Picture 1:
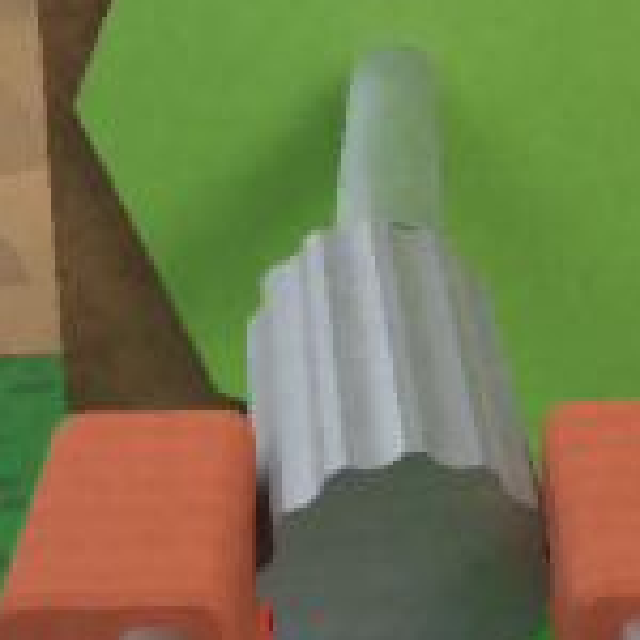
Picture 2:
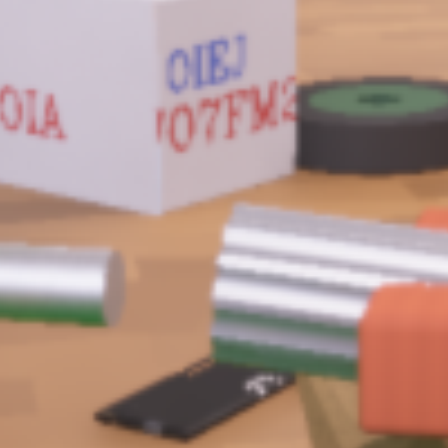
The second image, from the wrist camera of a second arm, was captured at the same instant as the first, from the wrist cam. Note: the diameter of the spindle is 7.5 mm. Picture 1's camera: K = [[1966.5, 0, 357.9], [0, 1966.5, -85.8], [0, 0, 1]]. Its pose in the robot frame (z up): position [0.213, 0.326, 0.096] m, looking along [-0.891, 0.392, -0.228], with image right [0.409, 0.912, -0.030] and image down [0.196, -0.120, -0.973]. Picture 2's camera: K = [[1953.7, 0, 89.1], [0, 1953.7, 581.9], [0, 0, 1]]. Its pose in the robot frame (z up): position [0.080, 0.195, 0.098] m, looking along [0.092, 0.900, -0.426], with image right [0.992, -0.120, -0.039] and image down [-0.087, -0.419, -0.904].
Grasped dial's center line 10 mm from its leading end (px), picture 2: [331, 298]
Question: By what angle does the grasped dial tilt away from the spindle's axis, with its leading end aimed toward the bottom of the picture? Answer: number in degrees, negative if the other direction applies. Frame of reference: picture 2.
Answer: -5
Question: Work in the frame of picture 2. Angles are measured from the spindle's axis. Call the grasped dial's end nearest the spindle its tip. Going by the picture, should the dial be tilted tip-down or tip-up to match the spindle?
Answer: tip-down
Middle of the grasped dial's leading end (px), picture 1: [371, 328]
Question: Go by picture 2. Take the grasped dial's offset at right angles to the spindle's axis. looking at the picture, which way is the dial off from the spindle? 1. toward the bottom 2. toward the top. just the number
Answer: 2
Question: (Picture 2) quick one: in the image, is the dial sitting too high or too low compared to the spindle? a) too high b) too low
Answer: a
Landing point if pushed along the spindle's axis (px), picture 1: [375, 253]
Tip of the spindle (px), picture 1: [385, 274]
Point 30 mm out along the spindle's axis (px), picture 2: [424, 308]
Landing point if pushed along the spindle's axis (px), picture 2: [111, 276]
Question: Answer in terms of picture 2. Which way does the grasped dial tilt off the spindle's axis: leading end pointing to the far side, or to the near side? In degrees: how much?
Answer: Near side, 7 degrees
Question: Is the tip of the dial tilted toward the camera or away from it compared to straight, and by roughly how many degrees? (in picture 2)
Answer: Toward the camera, 7°
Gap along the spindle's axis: 11 mm
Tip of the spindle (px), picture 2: [114, 289]
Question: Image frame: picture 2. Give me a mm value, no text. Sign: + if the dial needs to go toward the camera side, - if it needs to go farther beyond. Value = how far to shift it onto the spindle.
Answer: -1
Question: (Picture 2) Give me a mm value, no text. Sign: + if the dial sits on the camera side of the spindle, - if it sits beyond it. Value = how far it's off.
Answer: 1
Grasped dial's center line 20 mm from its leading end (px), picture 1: [401, 538]
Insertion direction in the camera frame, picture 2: [-0.95, -0.10, 0.31]
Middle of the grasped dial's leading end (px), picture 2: [226, 283]
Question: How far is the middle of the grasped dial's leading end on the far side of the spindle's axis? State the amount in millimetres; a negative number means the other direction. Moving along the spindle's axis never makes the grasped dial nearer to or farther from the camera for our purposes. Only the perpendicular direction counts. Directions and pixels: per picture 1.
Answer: -1
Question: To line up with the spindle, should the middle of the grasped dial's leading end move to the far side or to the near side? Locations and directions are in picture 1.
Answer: Far side
